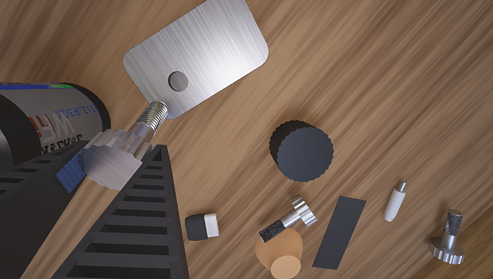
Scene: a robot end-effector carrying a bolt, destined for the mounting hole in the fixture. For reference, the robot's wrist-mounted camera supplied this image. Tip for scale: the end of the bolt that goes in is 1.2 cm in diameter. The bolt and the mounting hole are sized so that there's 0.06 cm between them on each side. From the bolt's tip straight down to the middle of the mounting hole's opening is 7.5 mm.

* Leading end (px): (159, 108)
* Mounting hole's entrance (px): (178, 81)
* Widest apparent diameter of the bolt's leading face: 20 px
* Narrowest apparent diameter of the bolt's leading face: 14 px
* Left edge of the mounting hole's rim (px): (167, 81)
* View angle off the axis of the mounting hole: 13°
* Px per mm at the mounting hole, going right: 1.6
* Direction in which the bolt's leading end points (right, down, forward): [0.01, -0.61, 0.79]
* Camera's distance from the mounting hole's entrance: 14.7 cm
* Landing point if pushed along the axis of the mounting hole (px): (163, 106)
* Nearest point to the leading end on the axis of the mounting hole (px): (175, 81)

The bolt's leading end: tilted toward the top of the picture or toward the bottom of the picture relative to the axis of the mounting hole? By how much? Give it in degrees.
Up, 23°

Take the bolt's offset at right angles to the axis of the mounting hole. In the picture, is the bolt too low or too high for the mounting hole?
It's too low in the picture.

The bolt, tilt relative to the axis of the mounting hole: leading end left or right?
Right

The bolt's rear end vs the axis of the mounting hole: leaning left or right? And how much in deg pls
Left, 6°
